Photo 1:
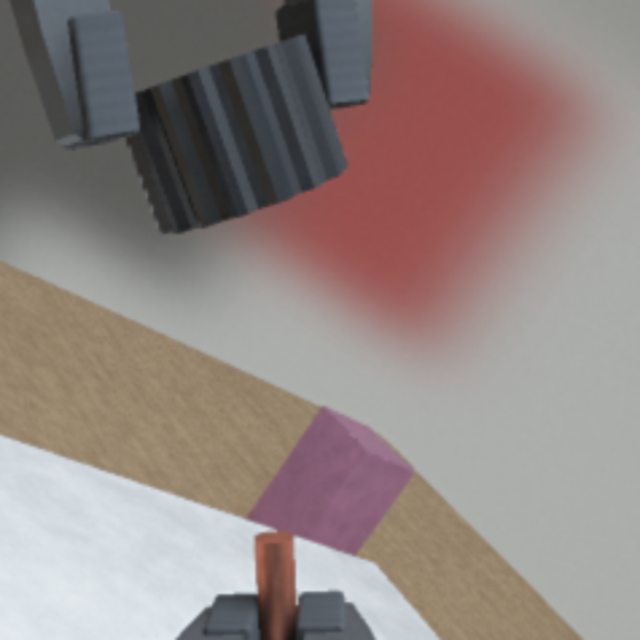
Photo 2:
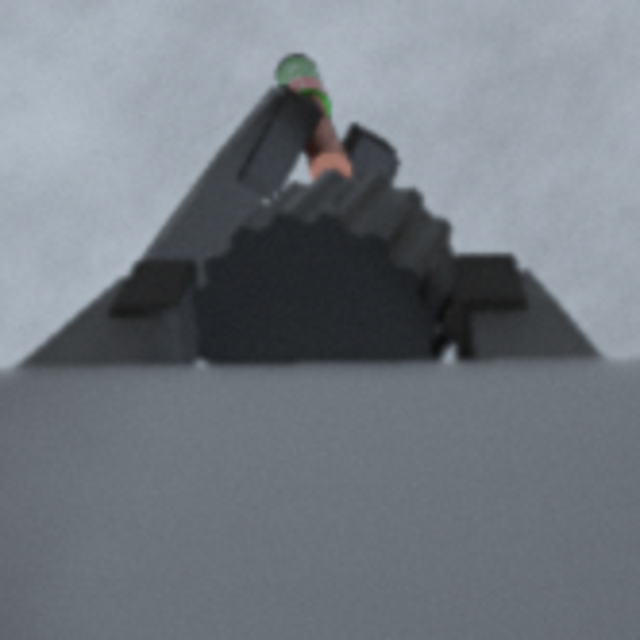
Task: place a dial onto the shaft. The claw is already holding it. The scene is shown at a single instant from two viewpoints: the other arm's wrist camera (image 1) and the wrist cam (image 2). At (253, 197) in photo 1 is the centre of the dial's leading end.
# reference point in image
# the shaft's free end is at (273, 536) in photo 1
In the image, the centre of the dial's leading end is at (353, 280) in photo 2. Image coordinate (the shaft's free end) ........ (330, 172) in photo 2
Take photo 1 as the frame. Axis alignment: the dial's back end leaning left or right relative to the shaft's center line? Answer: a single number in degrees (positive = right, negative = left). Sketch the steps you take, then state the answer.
Leading end at (253, 197)
10 mm back along its center line: (226, 121)
If it were straight, that would be at (250, 117)
The difference has a component of 24.3 px left
At about 8.29 px/mm, that's 24.3 / 8.29 = 2.9 mm
Its back end leans asin(2.9 / 10) = 17° that way, so its leading end points right
=> -17

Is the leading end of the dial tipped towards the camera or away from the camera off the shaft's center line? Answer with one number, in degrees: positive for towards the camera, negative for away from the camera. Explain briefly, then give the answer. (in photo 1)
If it were straight, the dial would be seen about 91° from end-on
It's seen about 82° from end-on
Its back end leans 91 - 82 = 9° towards the camera, so its leading end points away from the camera
=> -9
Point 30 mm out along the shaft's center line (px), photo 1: (263, 306)
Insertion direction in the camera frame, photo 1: [0.03, 0.96, 0.28]
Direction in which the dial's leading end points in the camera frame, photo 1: [0.30, 0.85, 0.43]
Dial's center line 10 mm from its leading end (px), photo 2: (330, 311)
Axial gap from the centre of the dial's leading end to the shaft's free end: 43.6 mm
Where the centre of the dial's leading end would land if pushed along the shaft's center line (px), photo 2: (321, 178)
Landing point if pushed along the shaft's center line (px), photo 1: (268, 540)

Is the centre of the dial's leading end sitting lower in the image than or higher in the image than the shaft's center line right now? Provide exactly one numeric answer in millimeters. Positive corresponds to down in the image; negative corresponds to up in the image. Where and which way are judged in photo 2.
0.8

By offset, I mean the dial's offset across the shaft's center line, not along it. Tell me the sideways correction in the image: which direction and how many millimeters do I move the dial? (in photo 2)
Right, 1.2 mm

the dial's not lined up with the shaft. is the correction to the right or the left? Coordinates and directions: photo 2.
to the right
